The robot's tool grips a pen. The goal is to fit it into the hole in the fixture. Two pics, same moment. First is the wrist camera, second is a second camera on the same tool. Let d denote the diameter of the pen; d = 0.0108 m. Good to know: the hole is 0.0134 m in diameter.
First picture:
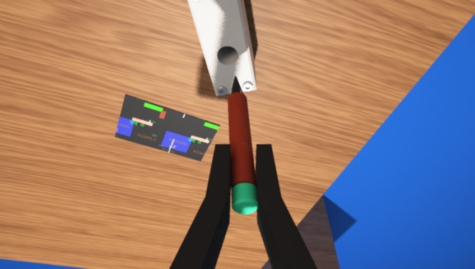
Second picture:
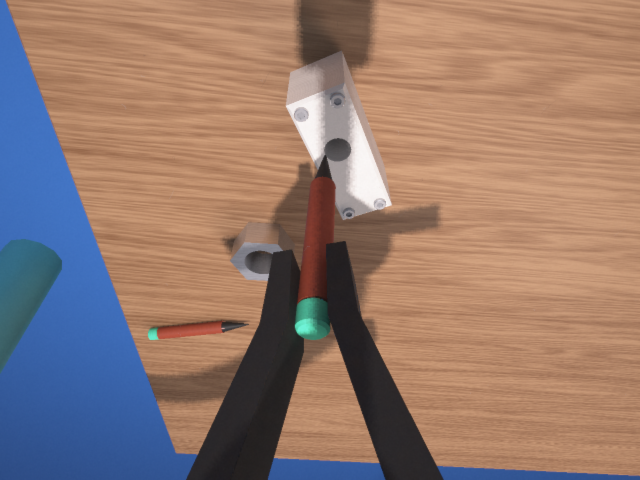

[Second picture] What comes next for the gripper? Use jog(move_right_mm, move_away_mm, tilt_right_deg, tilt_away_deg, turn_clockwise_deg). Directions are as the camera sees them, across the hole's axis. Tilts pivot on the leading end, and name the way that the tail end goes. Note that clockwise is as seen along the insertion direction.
jog(6.0, 5.7, 3, 0, 0)
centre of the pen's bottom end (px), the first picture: (235, 76)
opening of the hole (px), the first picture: (227, 55)
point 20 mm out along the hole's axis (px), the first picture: (226, 73)
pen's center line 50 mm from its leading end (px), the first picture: (239, 132)
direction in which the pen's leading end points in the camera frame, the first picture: [-0.06, -0.69, 0.72]
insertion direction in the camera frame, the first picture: [-0.01, -0.69, 0.72]
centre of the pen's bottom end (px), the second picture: (325, 155)
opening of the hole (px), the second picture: (337, 150)
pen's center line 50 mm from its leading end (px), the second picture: (319, 230)
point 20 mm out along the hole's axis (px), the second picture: (338, 173)
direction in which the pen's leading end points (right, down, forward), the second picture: [0.06, -0.70, 0.72]
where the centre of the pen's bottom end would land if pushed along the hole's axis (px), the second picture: (325, 140)
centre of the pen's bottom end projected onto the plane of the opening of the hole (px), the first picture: (235, 65)
